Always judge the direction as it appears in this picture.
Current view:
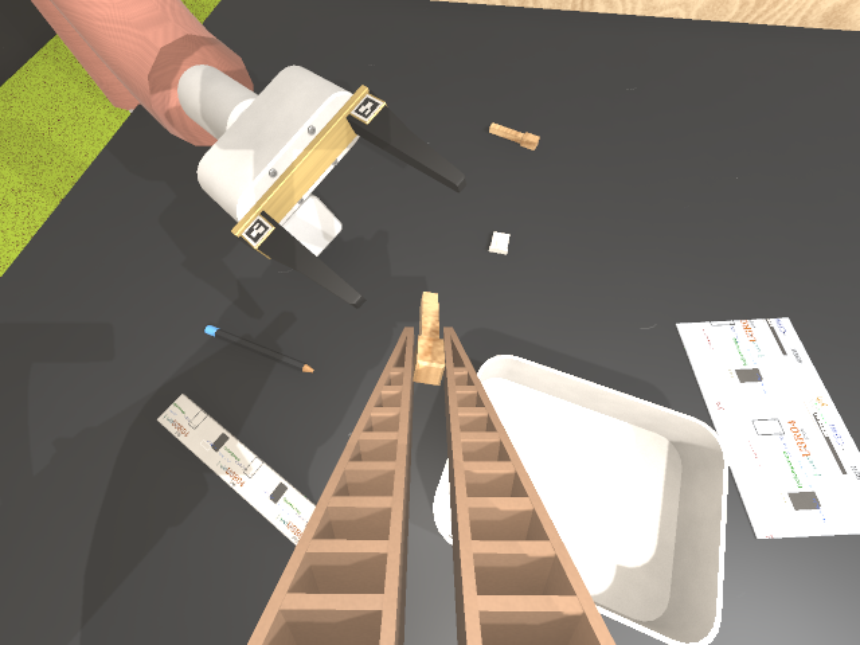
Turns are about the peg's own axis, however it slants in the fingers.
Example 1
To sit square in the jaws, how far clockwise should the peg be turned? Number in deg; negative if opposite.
-11
